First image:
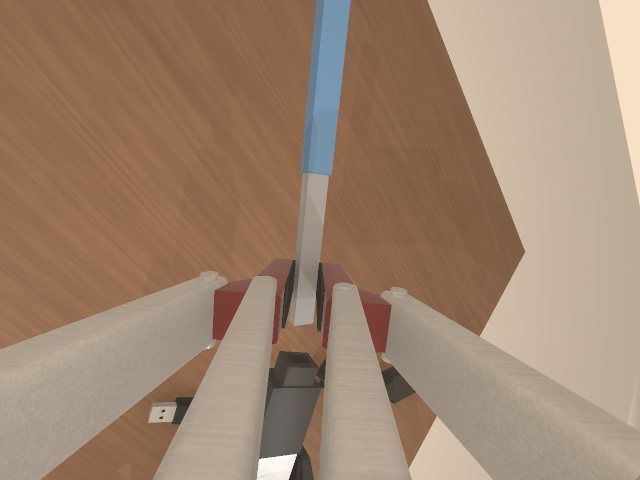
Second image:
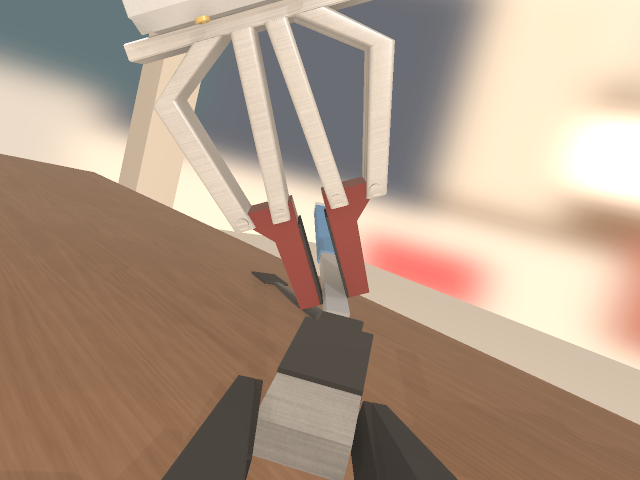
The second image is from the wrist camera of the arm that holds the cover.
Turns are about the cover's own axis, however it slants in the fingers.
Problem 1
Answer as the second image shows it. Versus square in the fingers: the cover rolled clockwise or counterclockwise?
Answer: Counterclockwise
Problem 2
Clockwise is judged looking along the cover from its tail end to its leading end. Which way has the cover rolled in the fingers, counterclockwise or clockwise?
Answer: Counterclockwise
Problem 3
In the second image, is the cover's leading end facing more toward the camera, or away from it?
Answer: Away
